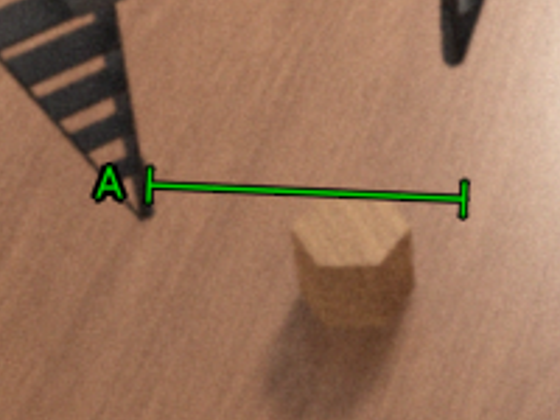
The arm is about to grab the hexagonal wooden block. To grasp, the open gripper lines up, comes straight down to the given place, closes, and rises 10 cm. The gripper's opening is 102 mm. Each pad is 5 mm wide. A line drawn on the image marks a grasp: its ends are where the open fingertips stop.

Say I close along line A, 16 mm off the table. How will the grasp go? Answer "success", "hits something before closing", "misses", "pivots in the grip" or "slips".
misses
